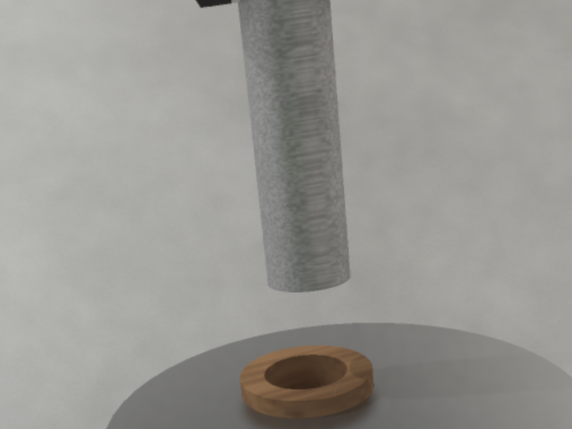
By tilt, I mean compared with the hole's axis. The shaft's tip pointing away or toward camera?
toward
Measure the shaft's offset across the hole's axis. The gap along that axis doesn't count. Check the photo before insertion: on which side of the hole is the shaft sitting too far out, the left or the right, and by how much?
The right, 2.1 mm
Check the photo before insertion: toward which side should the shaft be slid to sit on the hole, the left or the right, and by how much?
The left, 2.1 mm
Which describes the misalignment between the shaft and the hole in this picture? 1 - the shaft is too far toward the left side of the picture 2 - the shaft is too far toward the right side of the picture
2
